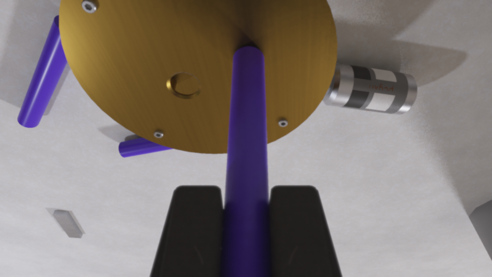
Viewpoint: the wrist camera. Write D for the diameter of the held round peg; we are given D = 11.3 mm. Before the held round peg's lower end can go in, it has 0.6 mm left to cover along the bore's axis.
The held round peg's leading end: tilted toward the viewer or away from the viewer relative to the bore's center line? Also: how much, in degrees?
5° toward
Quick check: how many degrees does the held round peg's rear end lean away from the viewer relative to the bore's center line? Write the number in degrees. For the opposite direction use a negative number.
5
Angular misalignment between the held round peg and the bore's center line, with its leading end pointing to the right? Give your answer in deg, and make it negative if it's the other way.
0
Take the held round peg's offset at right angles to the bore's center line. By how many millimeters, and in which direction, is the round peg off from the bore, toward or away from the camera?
17 mm toward the camera
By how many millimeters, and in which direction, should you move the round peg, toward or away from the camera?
17 mm away from the camera
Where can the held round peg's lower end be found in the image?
[248, 59]
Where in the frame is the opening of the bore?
[184, 86]
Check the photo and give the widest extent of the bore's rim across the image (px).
30
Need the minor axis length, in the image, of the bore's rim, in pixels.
22
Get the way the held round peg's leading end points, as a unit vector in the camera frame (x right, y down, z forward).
[0.01, -0.81, 0.59]
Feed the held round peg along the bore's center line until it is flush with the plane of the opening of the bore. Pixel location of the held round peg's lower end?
[248, 58]
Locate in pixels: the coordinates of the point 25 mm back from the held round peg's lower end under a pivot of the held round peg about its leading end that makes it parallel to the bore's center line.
[249, 106]
